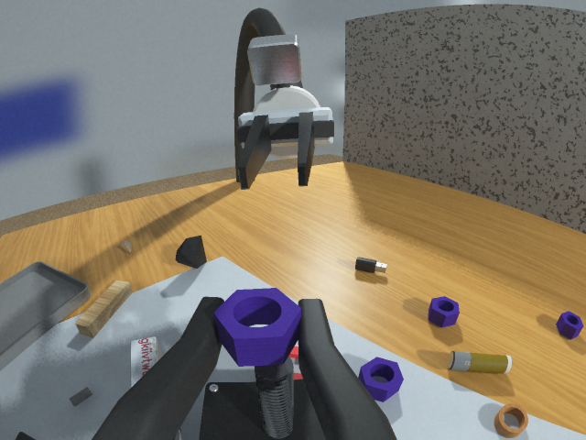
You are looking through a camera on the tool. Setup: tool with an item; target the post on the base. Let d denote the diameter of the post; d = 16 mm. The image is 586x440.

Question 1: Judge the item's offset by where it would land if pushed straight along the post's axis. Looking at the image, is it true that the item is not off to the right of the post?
Yes

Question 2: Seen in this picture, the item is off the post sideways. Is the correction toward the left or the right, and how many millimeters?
Toward the right, 4.4 mm
